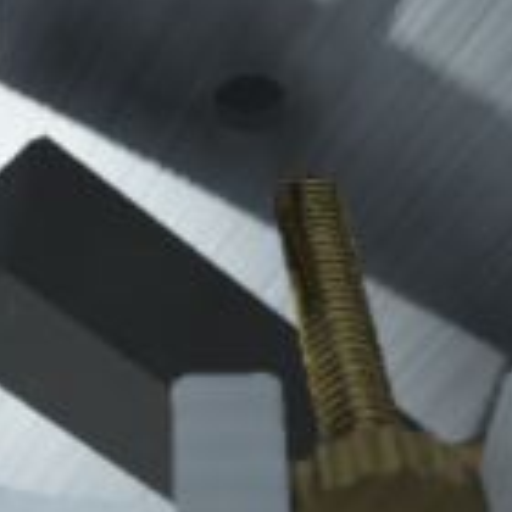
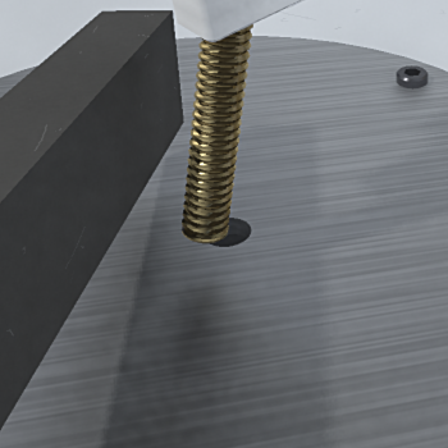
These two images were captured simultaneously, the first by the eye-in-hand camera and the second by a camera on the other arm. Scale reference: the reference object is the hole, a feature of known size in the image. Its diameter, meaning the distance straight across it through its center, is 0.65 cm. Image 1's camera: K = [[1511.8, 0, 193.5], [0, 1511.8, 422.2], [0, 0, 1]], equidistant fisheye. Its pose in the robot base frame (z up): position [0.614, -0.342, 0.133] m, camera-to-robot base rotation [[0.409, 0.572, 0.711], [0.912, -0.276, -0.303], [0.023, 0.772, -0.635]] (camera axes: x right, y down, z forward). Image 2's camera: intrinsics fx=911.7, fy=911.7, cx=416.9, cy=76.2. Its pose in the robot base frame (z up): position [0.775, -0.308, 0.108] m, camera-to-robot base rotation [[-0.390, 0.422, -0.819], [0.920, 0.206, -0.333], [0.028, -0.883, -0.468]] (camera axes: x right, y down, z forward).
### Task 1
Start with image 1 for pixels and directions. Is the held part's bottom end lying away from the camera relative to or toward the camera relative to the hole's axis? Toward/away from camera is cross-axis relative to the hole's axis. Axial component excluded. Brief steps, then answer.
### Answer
Image 1: tip at [306, 199], hole at [249, 103]
Image 2: tip at [204, 231], hole at [227, 232]
Let g be the gap along the axis, d the offset away from image 1's camera, and s the offset to the right in image 1
s ≈ 4.1 mm
In image 1 it looks 8.6 mm out along the axis: 0.62 g + 0.78 d - 0.02 s = 8.6
In image 2 it looks 0.4 mm out along the axis: 0.8 g - 0.35 d - 0.49 s = 0.4
Solving: g = 5.8 mm, d = 6.5 mm
Answer: Away
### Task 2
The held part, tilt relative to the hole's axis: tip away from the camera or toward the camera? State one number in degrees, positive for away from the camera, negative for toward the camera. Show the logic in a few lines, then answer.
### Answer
Tip at [306, 199]
30 mm back along its center line: [359, 425]
If it were straight, that would be at [335, 474]
The difference has a component of 42.2 px toward the camera
At about 8.53 px/mm, that's 42.2 / 8.53 = 4.9 mm
Its back end leans asin(4.9 / 30) = 9° that way, so its tip points away from the camera
Answer: 9
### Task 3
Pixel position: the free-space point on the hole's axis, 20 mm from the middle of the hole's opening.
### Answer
[262, 265]
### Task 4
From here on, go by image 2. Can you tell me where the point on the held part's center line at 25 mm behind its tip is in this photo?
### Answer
[224, 51]
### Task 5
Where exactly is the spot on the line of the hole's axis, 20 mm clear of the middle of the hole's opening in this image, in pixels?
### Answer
[216, 105]
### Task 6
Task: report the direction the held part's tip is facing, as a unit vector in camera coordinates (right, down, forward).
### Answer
[-0.18, 0.90, 0.39]
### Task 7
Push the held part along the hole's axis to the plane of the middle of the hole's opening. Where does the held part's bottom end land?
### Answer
[208, 267]
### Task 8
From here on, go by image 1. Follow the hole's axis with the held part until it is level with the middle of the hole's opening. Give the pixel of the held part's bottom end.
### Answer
[301, 155]
